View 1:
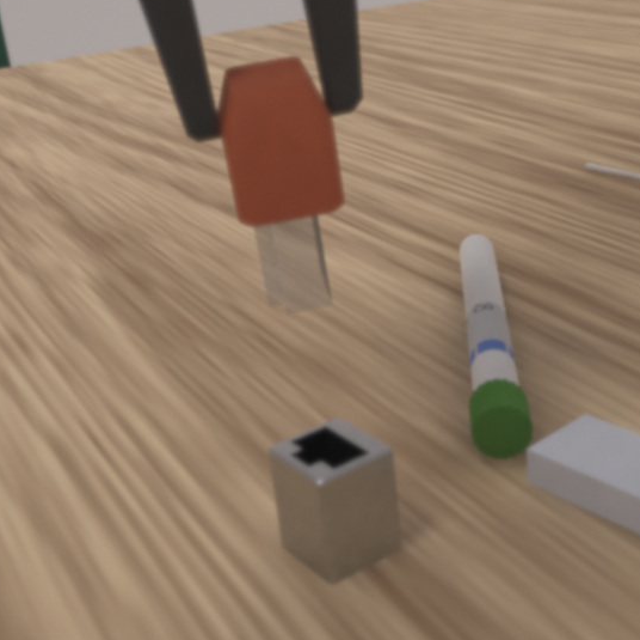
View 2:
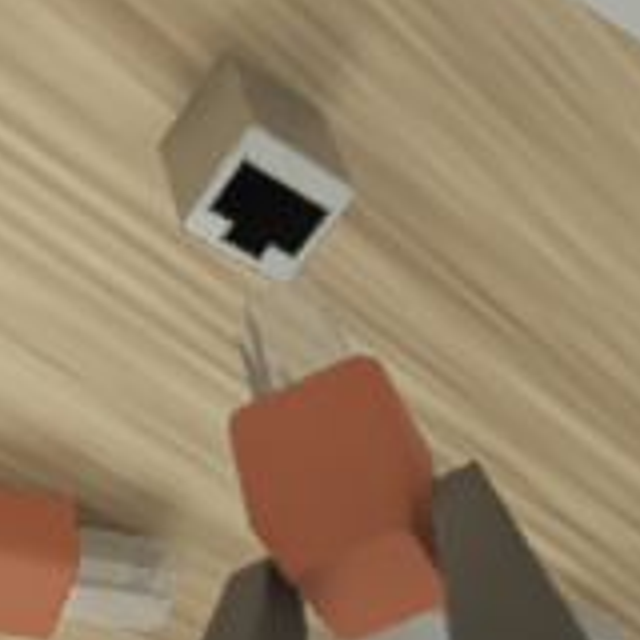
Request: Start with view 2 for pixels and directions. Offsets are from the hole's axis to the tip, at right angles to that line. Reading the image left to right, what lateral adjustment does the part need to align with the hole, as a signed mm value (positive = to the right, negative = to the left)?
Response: +1.2 mm
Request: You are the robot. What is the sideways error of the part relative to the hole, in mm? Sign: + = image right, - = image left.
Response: -1.2 mm
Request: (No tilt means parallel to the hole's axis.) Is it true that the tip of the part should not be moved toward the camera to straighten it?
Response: Yes
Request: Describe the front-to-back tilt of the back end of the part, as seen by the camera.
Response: Leaning away from the camera
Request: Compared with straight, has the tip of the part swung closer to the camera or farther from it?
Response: closer
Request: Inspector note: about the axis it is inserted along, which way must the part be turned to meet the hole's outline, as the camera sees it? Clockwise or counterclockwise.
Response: counterclockwise
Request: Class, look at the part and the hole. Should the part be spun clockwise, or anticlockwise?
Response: anticlockwise
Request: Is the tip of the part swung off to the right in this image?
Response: Yes.
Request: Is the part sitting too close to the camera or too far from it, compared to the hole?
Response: Too close
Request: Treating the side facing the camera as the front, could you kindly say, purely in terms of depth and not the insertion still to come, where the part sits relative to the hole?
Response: In front of it
